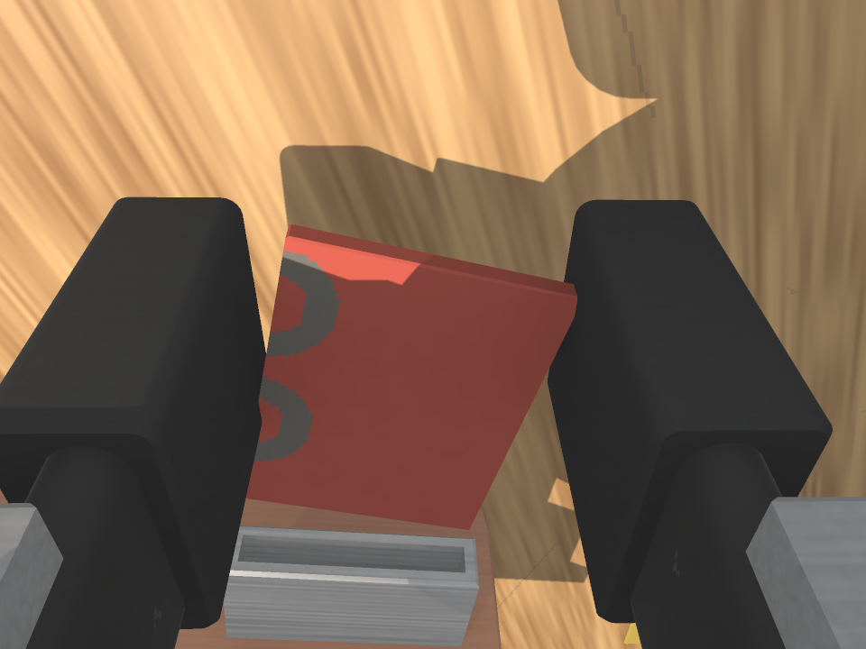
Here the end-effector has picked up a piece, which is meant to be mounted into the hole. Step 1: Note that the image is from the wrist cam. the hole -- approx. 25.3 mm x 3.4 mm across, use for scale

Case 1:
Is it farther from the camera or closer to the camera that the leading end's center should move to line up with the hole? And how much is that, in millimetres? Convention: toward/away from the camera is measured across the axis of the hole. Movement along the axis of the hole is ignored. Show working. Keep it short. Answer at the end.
Leading end at [359, 507], hole at [354, 553]
Gap along the axis ≈ 8.5 mm
Pushed straight in, it lands at [354, 553]
Its miss has a component of 0.0 px closer to the camera
Scale that way ≈ 7.78 px/mm
Offset = 0.0 / 7.78 = 0.0 mm
Final answer: 0.0 mm
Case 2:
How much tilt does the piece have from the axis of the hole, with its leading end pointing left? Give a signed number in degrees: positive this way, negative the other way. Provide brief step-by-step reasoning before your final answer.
Leading end at [359, 507]
30 mm back along its center line: [433, 281]
If it were straight, that would be at [383, 275]
The difference has a component of 50.0 px right
At about 12.49 px/mm, that's 50.0 / 12.49 = 4.0 mm
Its rear end leans asin(4.0 / 30) = 8° that way, so its leading end points left
Final answer: +8
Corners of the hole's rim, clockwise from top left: [243, 534], [463, 546], [465, 572], [237, 561]
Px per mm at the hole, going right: 8.9
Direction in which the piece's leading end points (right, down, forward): [-0.26, 0.76, 0.60]
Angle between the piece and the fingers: 91°
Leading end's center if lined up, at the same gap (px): [359, 507]
